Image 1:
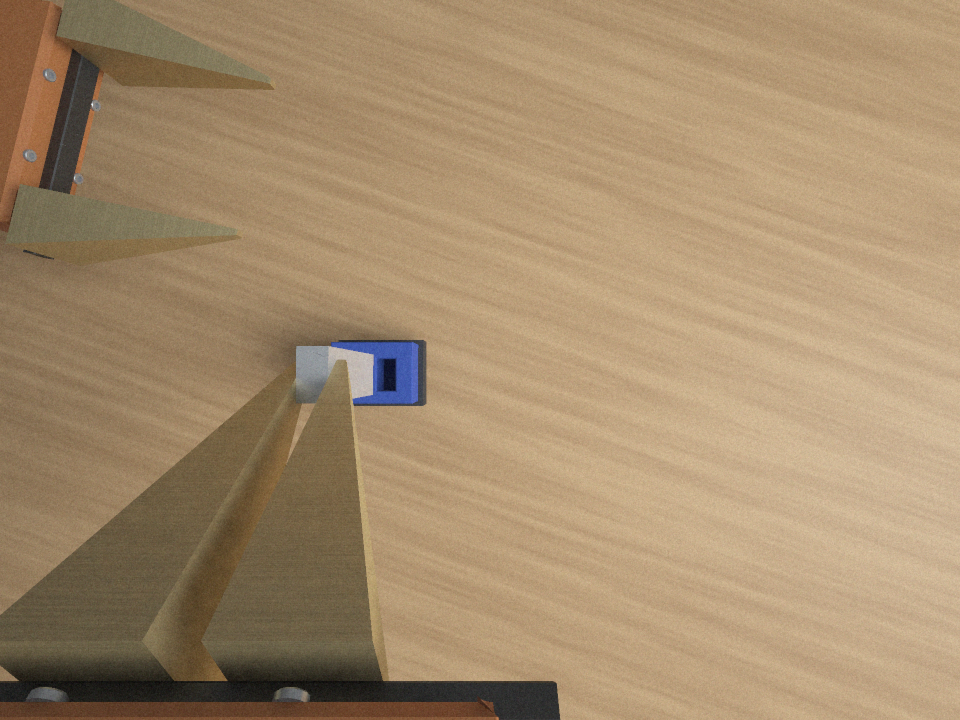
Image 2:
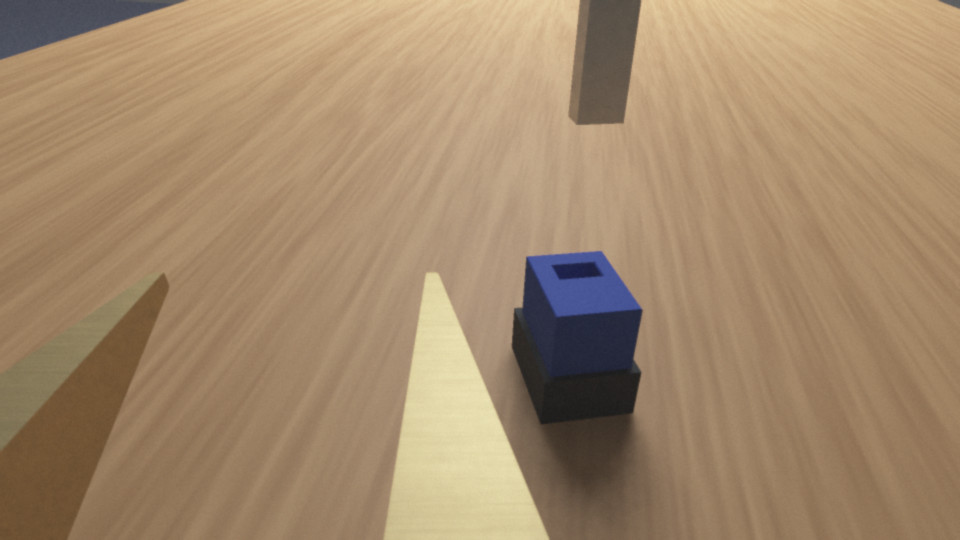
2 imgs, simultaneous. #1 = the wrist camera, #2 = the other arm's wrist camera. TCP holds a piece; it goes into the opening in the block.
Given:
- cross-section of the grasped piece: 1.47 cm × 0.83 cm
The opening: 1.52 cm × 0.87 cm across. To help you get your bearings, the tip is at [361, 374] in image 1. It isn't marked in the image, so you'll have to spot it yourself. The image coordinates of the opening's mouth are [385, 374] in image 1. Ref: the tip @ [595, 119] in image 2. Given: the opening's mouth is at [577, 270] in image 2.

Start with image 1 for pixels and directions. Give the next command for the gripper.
It's lined up and straight, so push it straight in.
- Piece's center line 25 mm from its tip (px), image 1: [345, 374]
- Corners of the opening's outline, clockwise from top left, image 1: [376, 358], [395, 358], [395, 391], [376, 391]
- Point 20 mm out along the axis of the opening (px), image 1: [377, 374]
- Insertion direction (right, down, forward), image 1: [0.00, 0.03, 1.00]
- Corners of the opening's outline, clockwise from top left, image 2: [552, 265], [594, 262], [602, 275], [559, 278]
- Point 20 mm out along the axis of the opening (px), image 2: [583, 218]
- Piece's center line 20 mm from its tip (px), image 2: [603, 51]
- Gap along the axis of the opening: 53.3 mm
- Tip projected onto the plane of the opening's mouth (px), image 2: [577, 270]
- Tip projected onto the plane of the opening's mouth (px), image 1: [386, 374]
